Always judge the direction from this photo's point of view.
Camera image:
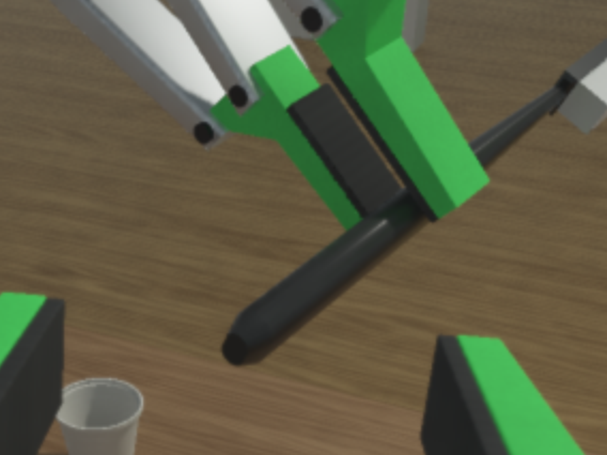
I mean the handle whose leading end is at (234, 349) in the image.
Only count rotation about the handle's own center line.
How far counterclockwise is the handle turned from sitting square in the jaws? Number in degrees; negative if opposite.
17
